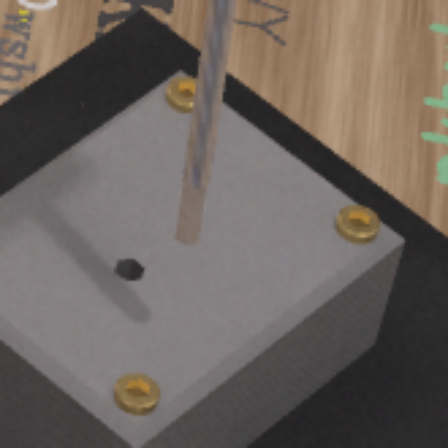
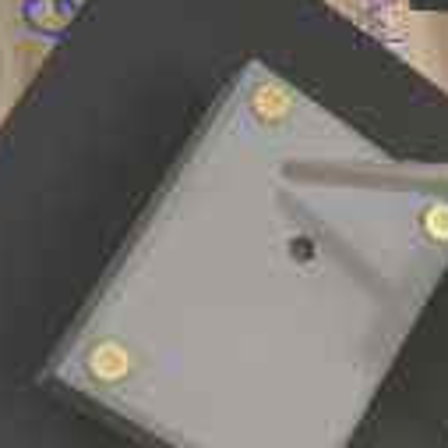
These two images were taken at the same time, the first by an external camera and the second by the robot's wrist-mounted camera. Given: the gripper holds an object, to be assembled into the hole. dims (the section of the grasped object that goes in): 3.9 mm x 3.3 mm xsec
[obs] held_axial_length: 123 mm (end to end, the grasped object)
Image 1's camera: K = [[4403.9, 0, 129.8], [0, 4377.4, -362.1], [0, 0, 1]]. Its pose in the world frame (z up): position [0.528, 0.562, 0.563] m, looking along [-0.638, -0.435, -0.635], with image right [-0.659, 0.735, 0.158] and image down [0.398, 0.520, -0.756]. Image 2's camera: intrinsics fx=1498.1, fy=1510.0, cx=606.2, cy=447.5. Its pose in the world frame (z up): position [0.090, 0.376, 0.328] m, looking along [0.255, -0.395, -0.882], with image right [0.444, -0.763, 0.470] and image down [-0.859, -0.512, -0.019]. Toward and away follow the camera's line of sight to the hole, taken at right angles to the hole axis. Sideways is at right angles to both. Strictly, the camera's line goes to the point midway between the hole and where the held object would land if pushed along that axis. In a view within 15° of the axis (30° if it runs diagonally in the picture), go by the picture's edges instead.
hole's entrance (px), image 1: (129, 269)
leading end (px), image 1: (187, 238)
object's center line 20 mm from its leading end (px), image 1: (204, 121)
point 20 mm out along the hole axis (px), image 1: (152, 176)
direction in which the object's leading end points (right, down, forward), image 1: [-0.11, 0.88, 0.47]
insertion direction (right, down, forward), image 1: [-0.16, 0.76, 0.64]
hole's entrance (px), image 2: (302, 249)
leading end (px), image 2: (292, 169)
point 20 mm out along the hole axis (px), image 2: (340, 231)
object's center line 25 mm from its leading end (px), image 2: (358, 174)
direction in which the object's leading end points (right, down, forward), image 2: [-0.53, -0.18, 0.83]
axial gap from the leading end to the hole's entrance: 1.89 cm
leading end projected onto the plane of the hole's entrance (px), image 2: (259, 191)
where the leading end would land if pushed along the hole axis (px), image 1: (165, 326)

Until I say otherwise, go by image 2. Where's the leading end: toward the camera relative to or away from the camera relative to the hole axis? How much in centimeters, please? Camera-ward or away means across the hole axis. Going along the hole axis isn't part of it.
toward, 0.14 cm

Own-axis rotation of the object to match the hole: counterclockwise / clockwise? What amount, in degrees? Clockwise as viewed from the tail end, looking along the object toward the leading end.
Can't tell exactly from this view: somewhere between 26.0° clockwise and 4.0° counterclockwise. I'd look again from closer, or from another side.

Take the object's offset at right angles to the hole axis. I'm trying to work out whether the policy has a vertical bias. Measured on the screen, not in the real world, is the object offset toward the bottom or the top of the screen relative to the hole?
Top

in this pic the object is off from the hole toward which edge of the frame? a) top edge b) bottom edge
a

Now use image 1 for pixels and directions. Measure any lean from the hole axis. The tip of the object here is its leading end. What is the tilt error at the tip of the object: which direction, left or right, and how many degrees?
Right, 4.6°
